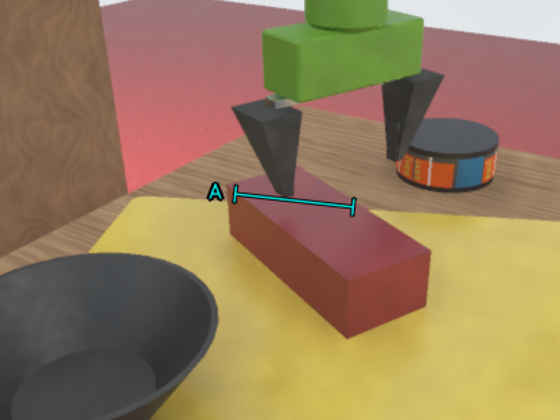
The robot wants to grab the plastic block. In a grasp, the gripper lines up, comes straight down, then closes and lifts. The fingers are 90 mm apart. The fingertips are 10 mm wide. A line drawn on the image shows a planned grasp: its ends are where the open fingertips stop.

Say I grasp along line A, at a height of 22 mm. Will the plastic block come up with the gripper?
No
